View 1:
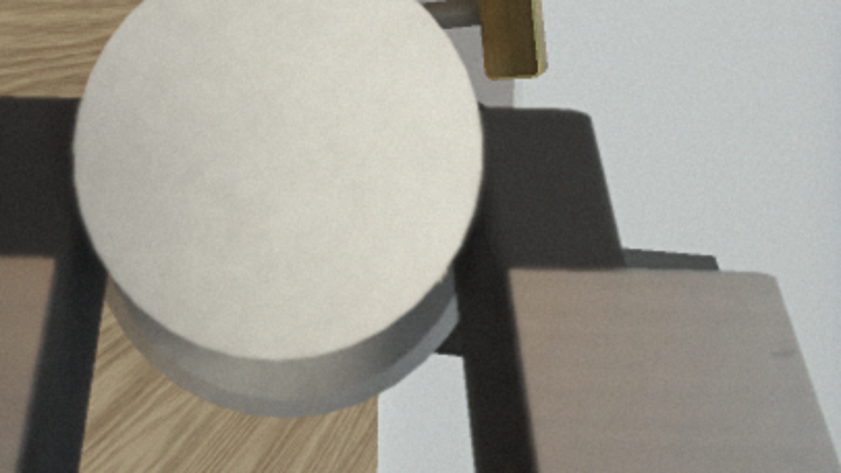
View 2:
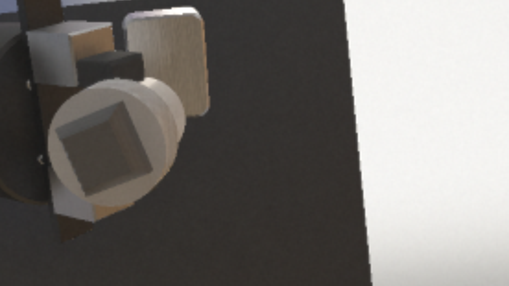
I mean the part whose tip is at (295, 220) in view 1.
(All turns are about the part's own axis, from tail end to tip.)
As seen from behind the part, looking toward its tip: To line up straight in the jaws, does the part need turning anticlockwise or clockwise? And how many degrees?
Anticlockwise, 19°
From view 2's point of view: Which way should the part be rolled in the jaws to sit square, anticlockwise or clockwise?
Clockwise
